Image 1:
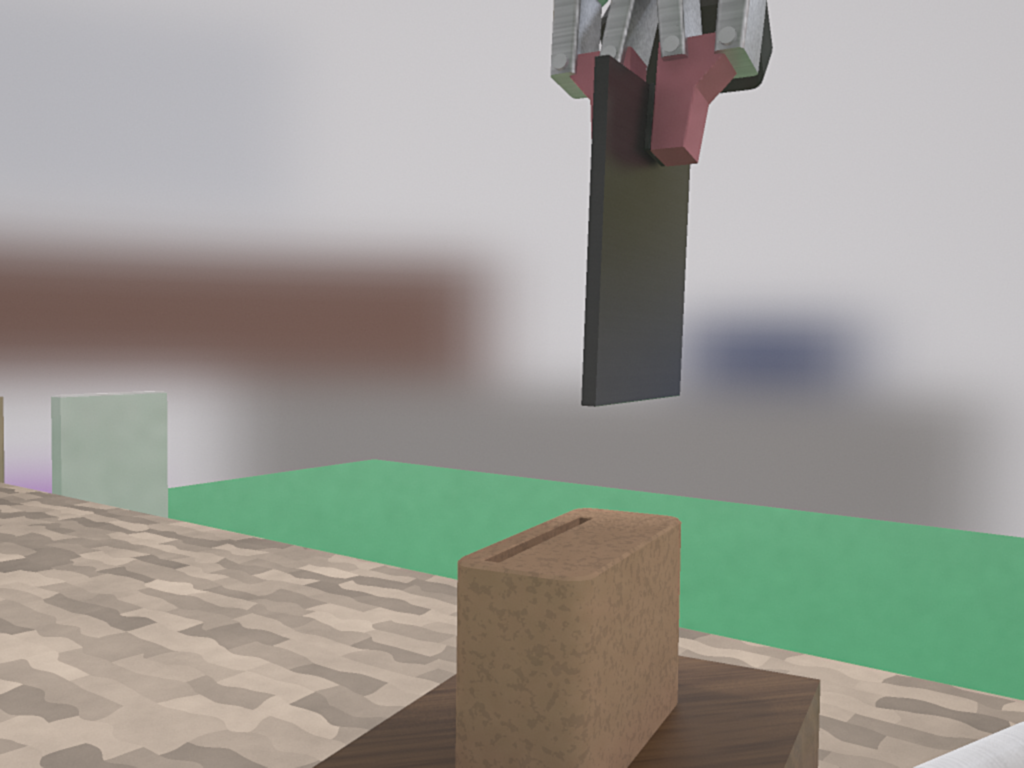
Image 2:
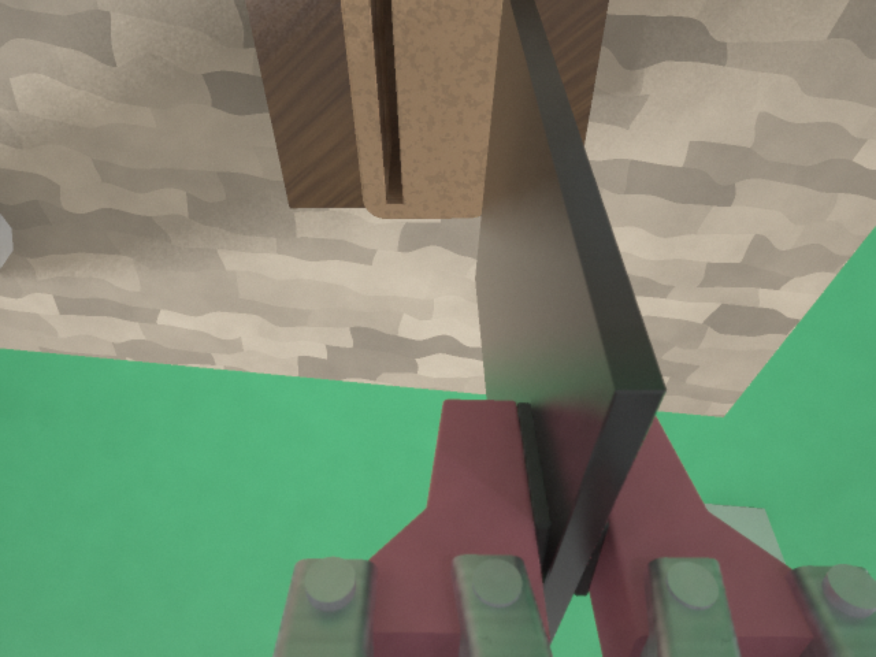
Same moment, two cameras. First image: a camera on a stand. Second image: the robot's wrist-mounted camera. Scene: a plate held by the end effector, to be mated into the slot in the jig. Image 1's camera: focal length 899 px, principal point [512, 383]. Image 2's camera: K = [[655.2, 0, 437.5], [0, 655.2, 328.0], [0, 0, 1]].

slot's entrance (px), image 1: [543, 536]
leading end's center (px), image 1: [635, 400]
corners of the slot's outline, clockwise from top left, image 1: [481, 559], [579, 516], [593, 517], [498, 562]
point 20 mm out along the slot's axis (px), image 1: [544, 467]
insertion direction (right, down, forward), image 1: [-0.01, 1.00, 0.05]
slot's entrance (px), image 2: [387, 96]
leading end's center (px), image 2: [496, 156]
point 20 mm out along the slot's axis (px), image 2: [382, 137]
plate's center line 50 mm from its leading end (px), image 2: [525, 336]
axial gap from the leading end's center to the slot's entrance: 40 mm
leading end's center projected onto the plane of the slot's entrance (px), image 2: [486, 67]
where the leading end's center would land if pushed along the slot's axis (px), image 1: [633, 541]
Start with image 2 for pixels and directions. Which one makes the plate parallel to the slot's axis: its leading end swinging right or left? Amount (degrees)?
right, 1.3°
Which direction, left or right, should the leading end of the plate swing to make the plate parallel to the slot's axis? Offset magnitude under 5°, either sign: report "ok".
ok
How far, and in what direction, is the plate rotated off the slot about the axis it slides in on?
2.6 degrees clockwise
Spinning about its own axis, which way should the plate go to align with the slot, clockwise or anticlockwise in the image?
It should go anticlockwise.
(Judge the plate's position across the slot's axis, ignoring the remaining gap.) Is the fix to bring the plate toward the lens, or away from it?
Away from the lens, 7 mm.
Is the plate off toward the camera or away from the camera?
toward the camera
